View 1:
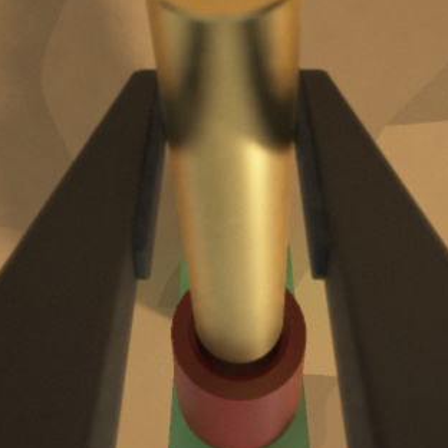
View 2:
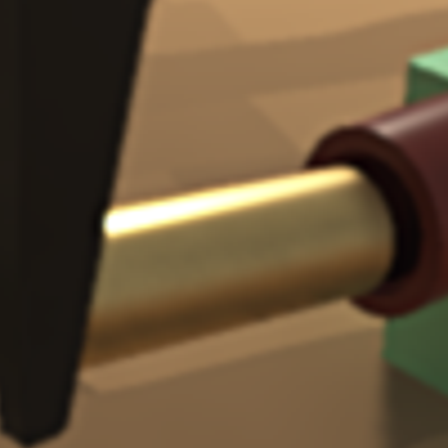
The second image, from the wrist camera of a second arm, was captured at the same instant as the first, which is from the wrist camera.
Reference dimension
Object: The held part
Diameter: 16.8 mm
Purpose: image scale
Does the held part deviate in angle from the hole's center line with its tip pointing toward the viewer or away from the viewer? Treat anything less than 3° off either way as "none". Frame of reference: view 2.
away
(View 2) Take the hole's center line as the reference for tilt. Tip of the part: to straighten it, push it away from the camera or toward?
Toward
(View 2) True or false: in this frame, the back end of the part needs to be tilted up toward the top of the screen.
False
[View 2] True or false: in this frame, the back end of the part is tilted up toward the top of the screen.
True
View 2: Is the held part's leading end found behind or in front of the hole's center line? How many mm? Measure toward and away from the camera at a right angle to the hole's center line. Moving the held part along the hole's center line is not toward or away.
0.0 mm
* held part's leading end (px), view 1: (238, 314)
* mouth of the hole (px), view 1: (238, 327)
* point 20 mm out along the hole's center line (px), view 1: (239, 263)
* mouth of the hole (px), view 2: (367, 224)
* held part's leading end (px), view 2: (343, 233)
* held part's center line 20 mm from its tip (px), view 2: (229, 258)
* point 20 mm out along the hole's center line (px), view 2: (252, 268)
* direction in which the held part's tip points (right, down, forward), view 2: [0.72, -0.23, 0.66]
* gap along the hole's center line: 4.4 mm
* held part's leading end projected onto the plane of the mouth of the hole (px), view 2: (367, 223)
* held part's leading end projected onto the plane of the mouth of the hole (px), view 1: (238, 328)
